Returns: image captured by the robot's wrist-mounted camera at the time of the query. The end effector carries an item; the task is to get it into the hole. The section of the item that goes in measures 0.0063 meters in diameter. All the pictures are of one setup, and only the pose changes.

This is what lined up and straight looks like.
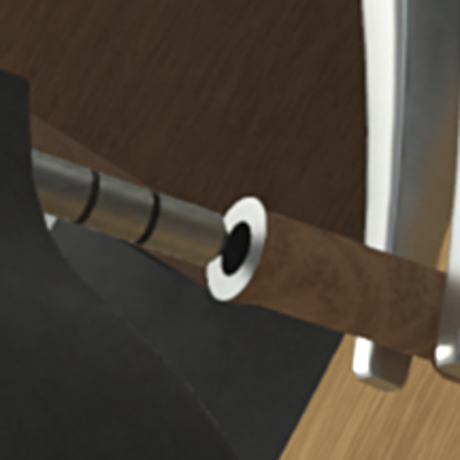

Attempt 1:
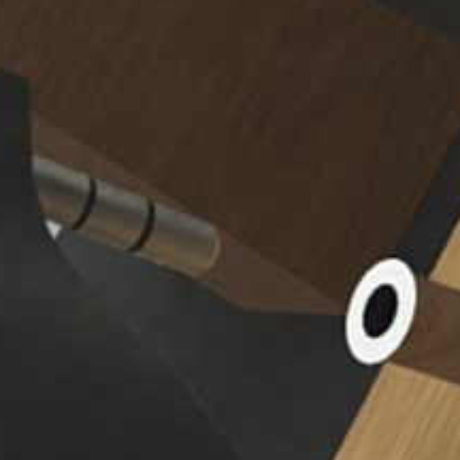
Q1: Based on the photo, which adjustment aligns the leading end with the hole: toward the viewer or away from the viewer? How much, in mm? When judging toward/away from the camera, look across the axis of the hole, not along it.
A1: toward, 4 mm
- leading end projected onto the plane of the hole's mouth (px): [360, 305]
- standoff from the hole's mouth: 20 mm
